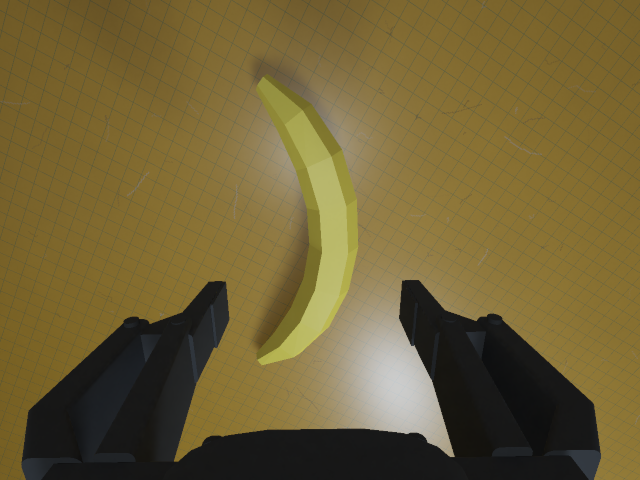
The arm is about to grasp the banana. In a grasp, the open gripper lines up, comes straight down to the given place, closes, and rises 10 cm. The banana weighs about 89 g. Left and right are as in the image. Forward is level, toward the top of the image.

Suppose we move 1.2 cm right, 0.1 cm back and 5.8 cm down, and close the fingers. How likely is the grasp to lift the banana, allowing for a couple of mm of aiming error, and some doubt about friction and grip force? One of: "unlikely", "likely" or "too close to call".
too close to call
